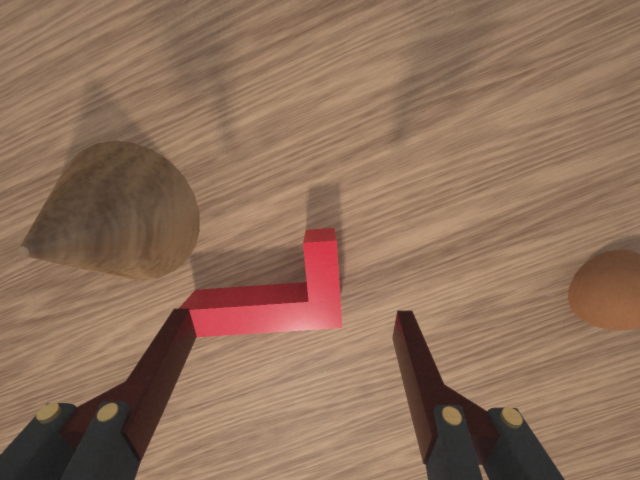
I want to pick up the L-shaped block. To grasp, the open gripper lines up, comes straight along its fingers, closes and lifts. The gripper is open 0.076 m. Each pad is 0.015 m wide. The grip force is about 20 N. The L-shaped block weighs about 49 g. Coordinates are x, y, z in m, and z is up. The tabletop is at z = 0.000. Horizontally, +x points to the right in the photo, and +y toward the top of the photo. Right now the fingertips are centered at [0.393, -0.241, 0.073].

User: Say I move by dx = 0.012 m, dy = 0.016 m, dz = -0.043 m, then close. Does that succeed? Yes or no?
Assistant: No

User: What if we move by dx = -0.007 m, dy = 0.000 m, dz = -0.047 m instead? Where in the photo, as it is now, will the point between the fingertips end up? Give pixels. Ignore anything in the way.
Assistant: [288, 276]

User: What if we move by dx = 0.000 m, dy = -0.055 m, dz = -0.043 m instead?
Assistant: [302, 369]

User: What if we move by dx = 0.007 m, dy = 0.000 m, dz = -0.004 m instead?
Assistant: [313, 318]

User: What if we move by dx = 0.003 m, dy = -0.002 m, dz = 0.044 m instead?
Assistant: [292, 431]
